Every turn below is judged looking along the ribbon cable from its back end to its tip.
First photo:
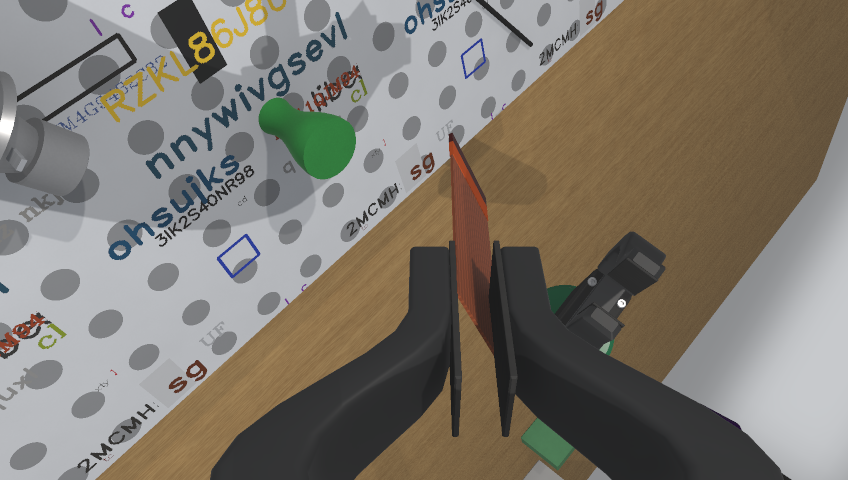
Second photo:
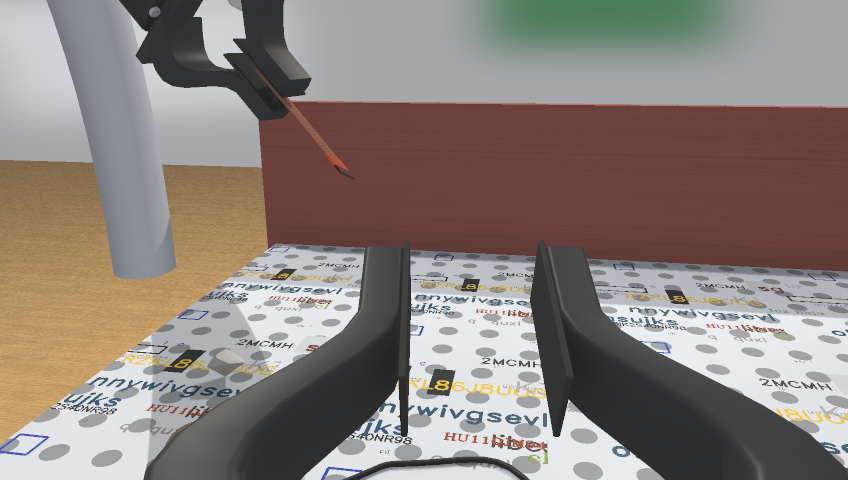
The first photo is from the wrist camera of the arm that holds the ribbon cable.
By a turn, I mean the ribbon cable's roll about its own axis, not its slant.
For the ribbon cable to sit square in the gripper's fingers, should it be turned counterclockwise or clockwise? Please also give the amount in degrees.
25.5 degrees clockwise
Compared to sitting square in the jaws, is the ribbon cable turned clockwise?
no
